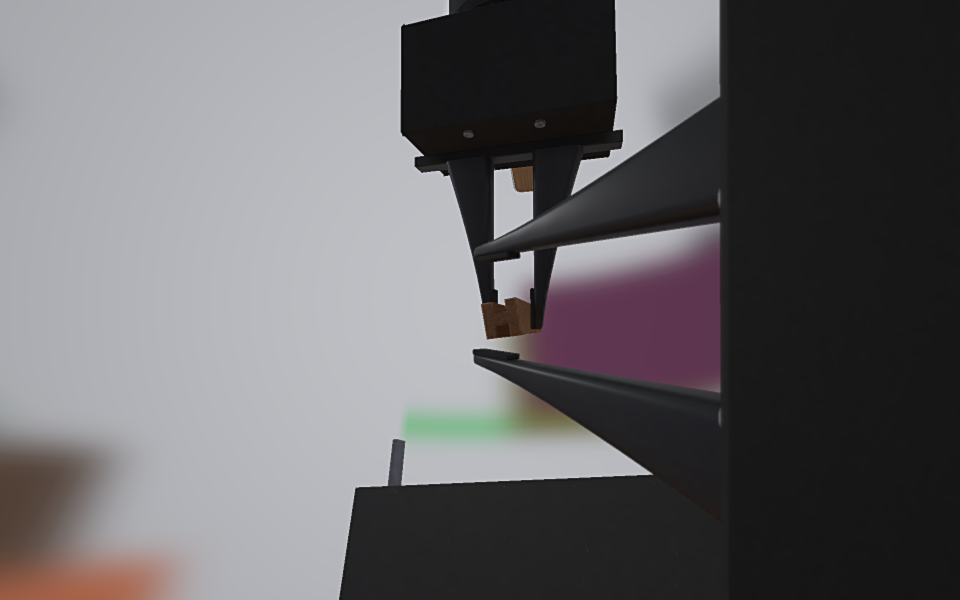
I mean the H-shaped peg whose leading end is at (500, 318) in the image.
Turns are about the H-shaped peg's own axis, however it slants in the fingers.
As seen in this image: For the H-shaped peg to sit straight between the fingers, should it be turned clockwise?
yes
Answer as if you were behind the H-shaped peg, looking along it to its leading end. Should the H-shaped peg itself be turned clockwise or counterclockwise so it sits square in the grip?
counterclockwise
